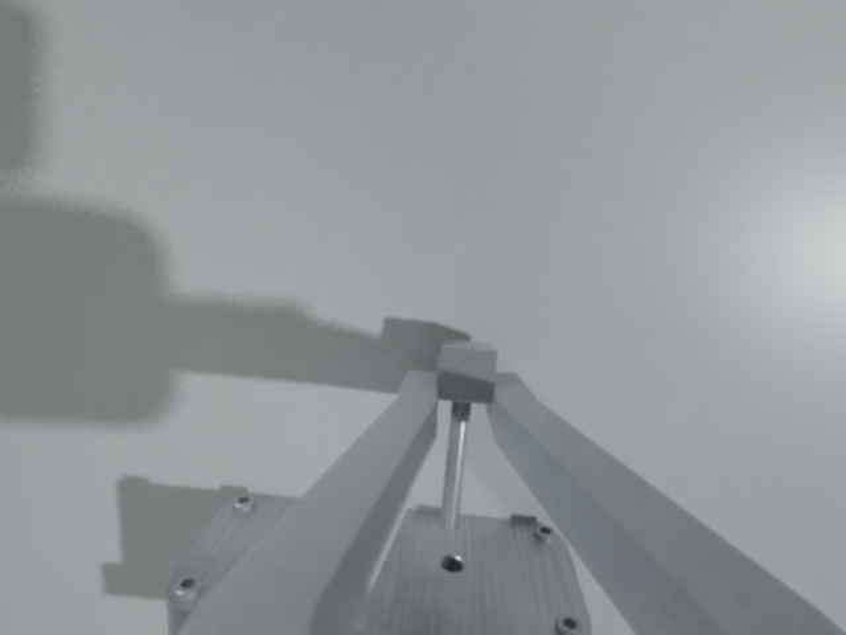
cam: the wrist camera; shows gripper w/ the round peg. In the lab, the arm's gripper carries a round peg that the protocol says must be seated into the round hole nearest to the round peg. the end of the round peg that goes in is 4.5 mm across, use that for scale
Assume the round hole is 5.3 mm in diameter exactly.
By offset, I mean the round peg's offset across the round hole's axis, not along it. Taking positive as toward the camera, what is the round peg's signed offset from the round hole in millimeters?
-1.2 mm

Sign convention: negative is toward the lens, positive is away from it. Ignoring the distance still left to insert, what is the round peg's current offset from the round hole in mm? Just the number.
1.2

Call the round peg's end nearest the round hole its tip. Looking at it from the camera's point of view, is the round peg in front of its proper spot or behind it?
behind

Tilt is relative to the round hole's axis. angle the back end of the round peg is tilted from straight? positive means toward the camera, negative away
-9°

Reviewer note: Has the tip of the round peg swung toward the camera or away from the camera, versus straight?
The tip has swung 9° toward the camera.

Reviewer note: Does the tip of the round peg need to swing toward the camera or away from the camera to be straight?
The tip needs to swing 9° away from the camera.

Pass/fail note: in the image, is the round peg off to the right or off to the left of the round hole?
Off to the left
